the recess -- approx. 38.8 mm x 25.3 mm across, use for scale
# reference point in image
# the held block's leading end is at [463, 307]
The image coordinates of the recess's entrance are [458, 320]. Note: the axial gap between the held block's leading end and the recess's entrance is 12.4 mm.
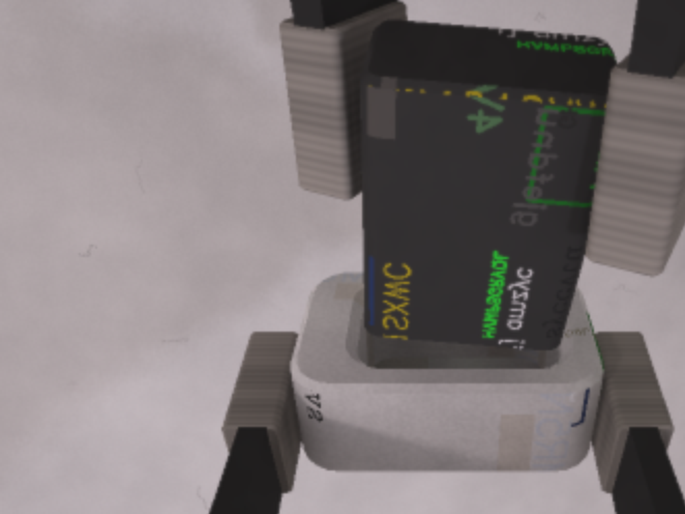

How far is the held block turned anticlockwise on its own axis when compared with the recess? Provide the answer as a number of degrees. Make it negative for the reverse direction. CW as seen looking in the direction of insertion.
-3
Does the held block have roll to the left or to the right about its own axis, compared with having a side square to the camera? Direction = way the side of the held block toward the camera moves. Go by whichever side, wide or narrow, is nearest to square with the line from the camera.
Right
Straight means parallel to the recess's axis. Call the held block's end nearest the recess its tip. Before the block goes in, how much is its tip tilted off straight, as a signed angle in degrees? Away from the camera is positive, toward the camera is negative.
+9°
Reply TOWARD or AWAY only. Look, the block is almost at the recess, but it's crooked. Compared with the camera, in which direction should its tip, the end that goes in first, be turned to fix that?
TOWARD
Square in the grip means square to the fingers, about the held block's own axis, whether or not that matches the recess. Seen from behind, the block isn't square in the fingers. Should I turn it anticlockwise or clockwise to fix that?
clockwise
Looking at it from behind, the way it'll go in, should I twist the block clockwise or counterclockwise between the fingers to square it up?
clockwise
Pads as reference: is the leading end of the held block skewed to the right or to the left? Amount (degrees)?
Left, 7°
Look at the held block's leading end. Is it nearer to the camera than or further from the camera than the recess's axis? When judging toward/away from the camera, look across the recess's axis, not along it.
Nearer
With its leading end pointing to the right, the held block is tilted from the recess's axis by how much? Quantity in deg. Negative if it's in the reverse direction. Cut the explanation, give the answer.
-4
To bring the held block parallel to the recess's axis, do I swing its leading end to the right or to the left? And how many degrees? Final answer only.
Right, 4°
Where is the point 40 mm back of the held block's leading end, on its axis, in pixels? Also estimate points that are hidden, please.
[490, 87]
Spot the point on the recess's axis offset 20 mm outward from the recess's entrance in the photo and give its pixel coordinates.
[460, 230]
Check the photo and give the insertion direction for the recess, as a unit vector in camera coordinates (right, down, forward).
[0.00, 0.82, 0.57]
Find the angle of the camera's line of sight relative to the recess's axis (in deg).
54°
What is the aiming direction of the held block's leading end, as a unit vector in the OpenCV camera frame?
[-0.06, 0.71, 0.70]
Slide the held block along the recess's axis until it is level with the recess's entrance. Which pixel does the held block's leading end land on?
[462, 363]
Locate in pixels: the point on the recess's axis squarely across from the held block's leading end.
[459, 266]
